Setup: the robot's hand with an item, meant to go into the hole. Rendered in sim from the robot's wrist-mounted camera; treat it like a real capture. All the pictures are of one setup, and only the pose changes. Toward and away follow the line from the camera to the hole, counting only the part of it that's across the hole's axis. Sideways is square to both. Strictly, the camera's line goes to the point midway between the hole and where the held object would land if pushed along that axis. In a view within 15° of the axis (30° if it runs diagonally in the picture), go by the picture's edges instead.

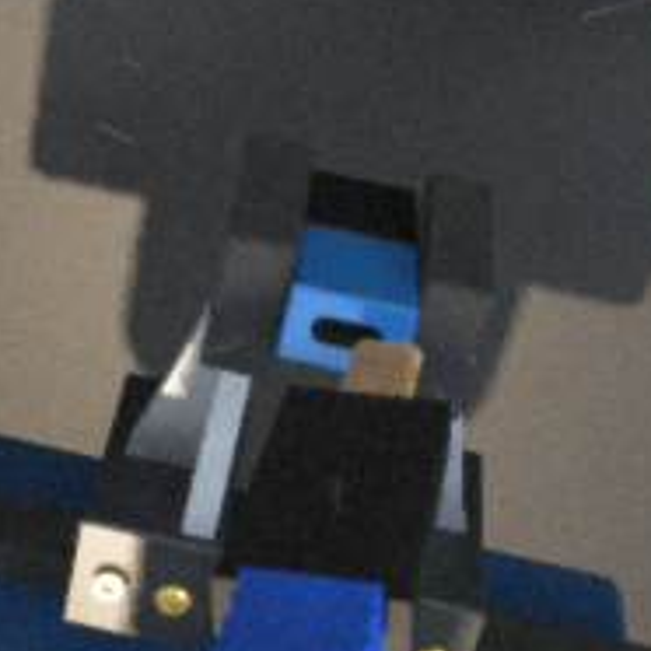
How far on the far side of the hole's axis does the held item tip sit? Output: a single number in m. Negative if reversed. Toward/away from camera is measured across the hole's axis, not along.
0.0010
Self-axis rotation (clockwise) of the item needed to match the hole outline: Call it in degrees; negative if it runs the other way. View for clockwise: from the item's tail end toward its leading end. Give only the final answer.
12
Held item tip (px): (388, 352)

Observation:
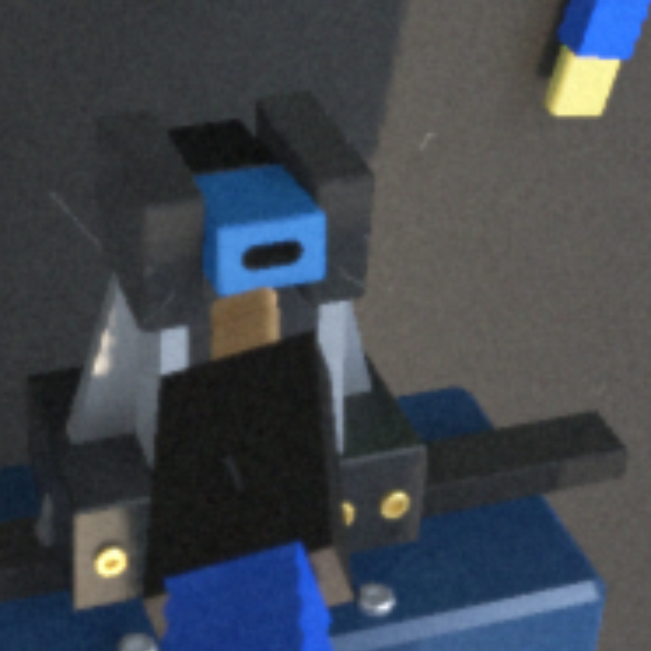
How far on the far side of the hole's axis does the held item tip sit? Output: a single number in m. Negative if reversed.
-0.0100
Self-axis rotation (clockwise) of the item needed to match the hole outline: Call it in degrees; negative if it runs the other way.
18
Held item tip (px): (244, 302)

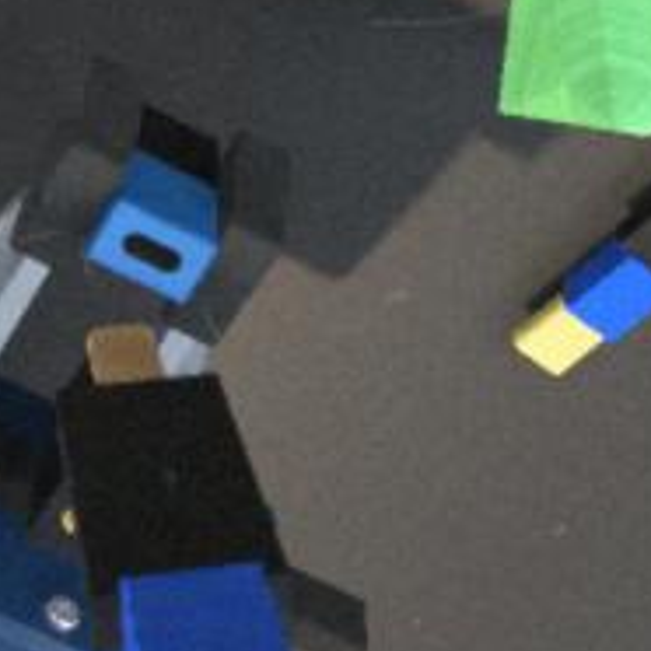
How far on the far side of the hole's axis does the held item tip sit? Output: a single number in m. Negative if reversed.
-0.0033
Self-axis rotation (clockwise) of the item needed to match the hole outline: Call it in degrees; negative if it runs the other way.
30
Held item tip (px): (119, 337)

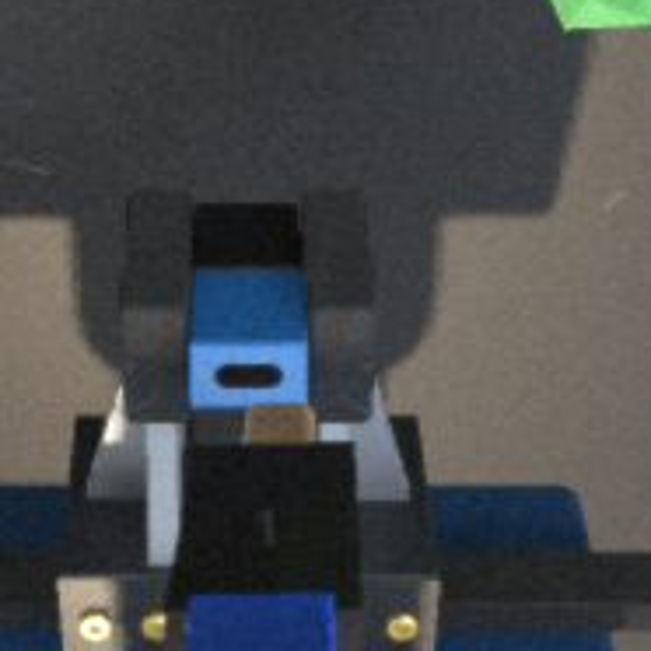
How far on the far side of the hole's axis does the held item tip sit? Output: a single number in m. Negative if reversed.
-0.0025
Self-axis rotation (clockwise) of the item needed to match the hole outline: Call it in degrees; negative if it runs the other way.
3
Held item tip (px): (279, 413)

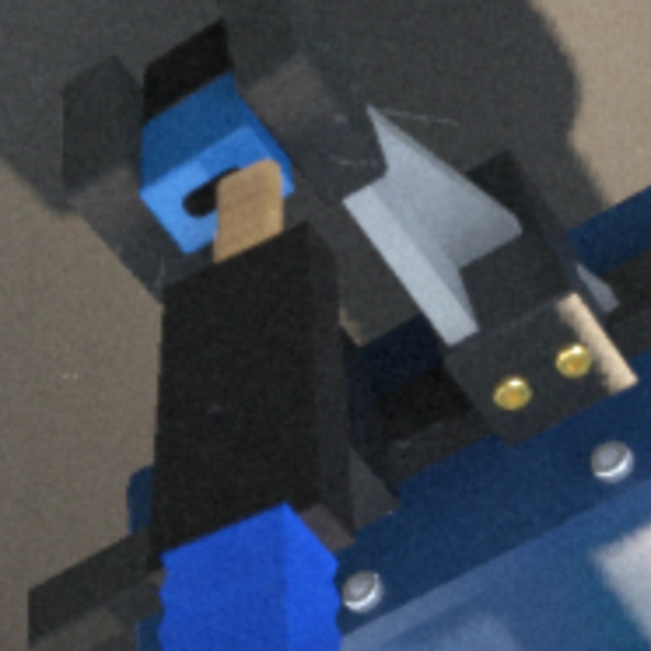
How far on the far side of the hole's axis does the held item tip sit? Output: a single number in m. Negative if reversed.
-0.0022
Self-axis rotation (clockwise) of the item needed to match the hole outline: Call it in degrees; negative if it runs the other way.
-1
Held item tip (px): (248, 177)

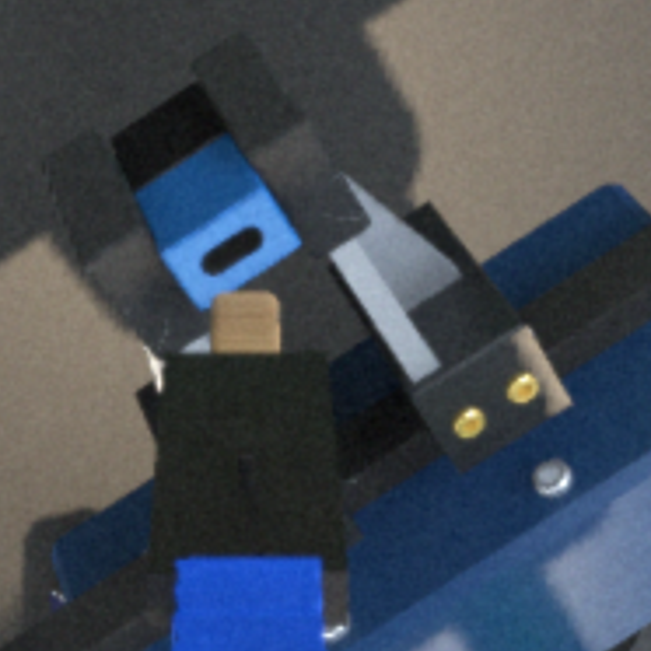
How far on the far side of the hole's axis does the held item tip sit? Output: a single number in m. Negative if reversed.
0.0013
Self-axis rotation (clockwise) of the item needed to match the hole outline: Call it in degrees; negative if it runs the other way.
-30
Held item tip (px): (244, 302)

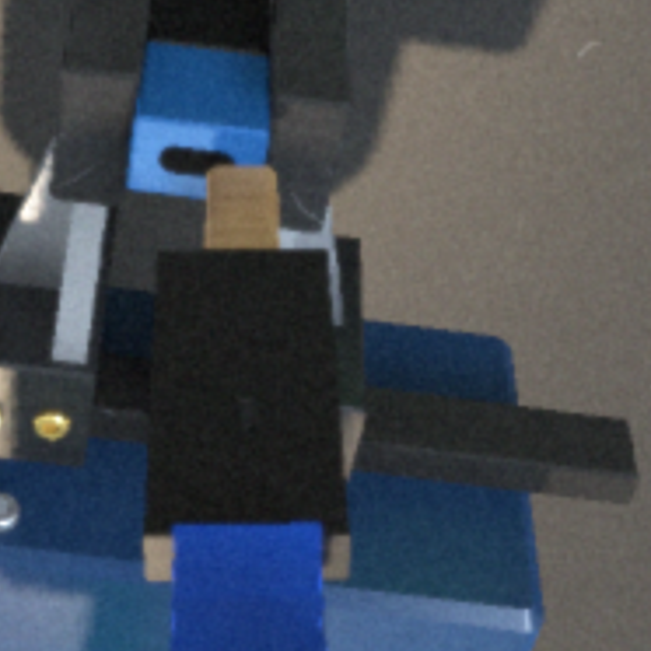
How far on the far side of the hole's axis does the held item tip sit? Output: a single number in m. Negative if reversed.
0.0011
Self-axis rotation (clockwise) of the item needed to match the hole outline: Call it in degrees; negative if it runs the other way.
8
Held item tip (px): (241, 175)

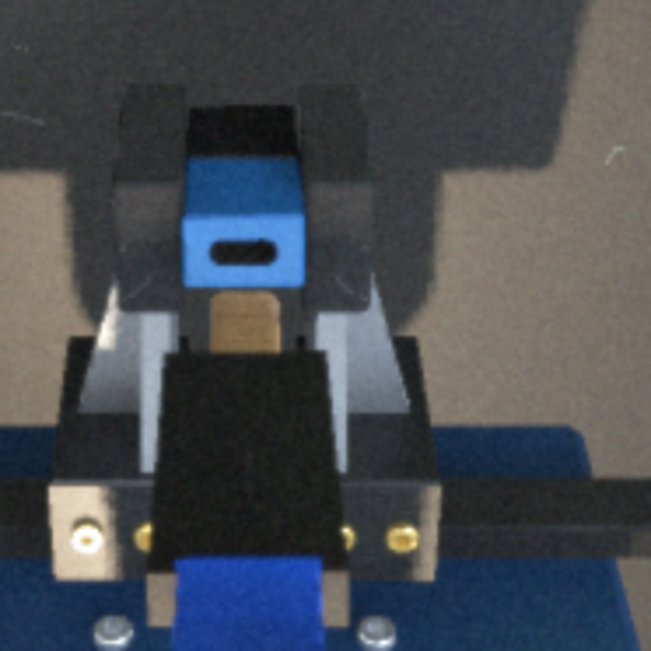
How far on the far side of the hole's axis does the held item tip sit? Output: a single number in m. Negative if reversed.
0.0000
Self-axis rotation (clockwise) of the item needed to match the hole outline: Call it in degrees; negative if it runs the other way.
0
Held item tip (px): (244, 302)
